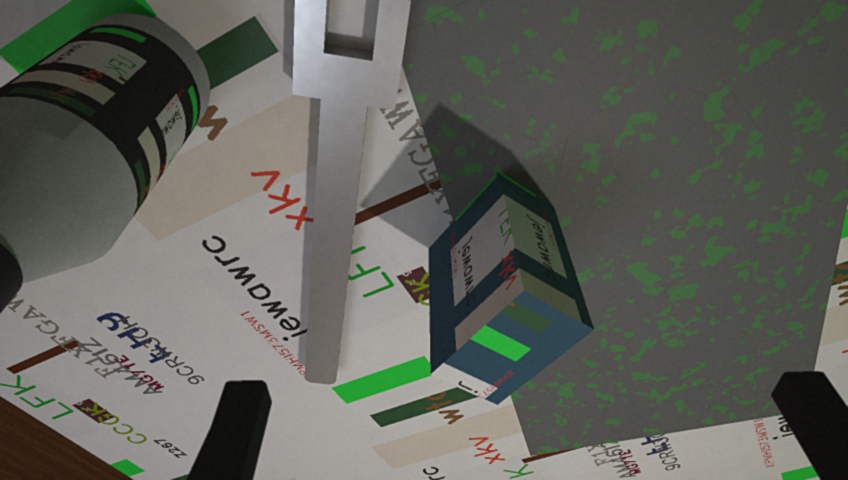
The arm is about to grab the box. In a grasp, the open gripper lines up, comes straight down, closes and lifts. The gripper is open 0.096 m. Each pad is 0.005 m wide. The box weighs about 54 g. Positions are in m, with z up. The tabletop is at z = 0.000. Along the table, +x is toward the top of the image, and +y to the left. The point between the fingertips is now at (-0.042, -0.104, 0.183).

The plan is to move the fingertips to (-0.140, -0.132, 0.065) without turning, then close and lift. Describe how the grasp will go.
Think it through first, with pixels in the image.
Open fingertips: (418, 312) and (626, 309)
Their height above the table: 0.065 m
Way in: clear.
The fingers overlap it by 0.024 m from their tips.
Width at the pads: 0.052 m
Once gripped, the pads press on it about 20° from head-on.
Weight: about 54 g
Center of mass: (498, 282), 0.001 m horizontally from the middle of where it's gripped
The pads can hold that.
Answer: It's held firmly, and lifts cleanly.

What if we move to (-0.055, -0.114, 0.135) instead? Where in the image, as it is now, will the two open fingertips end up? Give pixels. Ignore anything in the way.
(352, 275) and (705, 268)
